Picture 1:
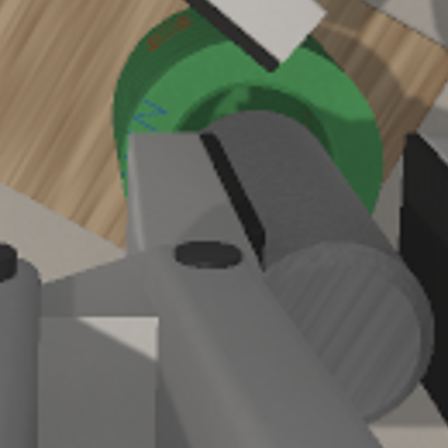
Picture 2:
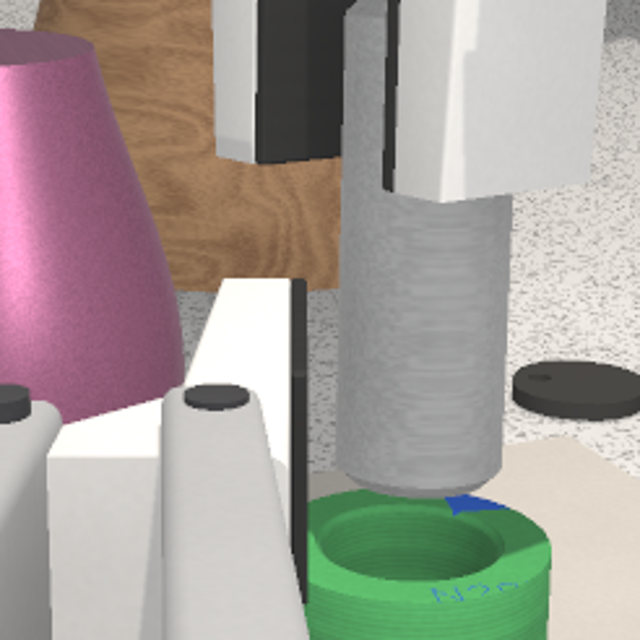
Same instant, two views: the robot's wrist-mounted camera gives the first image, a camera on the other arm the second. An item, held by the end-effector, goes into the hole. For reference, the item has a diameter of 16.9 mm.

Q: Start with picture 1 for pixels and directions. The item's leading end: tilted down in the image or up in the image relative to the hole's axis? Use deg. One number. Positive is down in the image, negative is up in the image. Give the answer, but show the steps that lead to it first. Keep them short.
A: Leading end at (251, 183)
30 mm back along its center line: (299, 274)
If it were straight, that would be at (286, 259)
The difference has a component of 14.2 px down in the image
At about 10.49 px/mm, that's 14.2 / 10.49 = 1.4 mm
Its back end leans asin(1.4 / 30) = 3° that way, so its leading end points up in the image
Answer: -3
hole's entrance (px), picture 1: (252, 167)
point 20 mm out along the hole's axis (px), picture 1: (273, 212)
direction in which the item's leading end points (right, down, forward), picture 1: [0.00, -0.24, 0.97]
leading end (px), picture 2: (417, 476)
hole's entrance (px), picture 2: (409, 540)
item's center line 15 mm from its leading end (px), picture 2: (422, 331)
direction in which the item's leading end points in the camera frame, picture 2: [-0.02, 0.98, 0.20]
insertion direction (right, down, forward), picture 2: [-0.01, 0.97, 0.26]
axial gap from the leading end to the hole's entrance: 7.4 mm
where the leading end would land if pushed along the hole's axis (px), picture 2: (415, 543)
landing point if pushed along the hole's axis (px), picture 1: (244, 167)

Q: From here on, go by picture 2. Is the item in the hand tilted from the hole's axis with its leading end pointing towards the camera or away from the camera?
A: towards

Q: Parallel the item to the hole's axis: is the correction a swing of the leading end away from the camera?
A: yes
